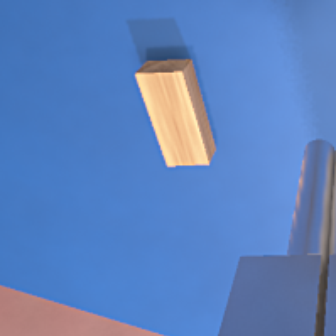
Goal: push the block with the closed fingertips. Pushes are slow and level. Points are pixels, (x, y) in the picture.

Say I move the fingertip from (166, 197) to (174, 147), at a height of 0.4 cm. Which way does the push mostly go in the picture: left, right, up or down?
up

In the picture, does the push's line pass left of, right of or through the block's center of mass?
Through it

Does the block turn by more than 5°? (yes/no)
no
